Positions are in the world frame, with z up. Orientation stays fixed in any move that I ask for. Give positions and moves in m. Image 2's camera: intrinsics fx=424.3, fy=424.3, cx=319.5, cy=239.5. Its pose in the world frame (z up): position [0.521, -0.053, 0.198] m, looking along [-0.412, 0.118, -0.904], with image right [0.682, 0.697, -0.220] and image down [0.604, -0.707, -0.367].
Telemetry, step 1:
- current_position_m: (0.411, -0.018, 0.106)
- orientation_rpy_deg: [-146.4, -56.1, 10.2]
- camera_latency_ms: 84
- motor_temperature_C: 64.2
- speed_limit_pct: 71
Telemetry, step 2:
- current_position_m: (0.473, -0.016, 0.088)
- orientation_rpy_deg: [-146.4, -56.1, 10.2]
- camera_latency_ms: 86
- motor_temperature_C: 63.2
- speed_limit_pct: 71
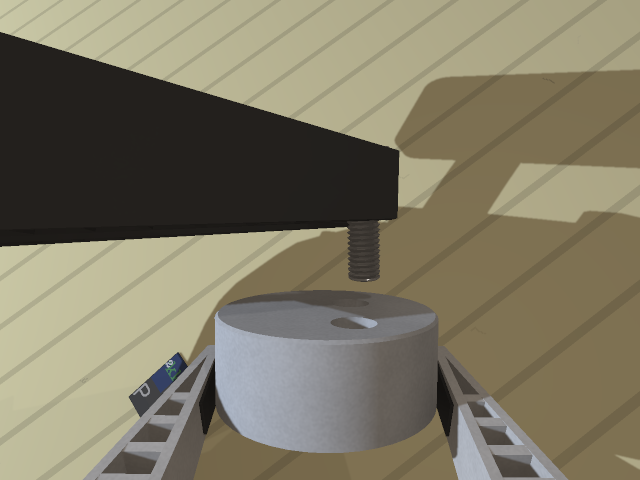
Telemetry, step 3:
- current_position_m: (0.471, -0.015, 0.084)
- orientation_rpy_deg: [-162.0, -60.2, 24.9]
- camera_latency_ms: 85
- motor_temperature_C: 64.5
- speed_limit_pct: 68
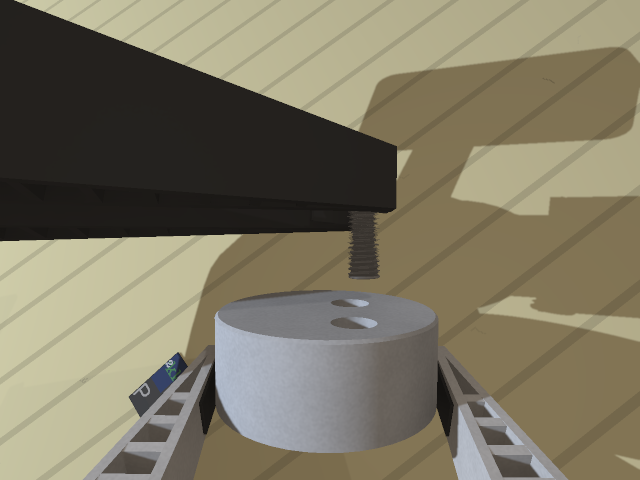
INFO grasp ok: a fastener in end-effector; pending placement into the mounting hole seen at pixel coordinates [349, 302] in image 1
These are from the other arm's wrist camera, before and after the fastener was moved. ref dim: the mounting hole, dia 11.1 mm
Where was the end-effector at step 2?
(0.473, -0.016, 0.088)
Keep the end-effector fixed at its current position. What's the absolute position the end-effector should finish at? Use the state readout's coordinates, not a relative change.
(0.471, -0.015, 0.084)
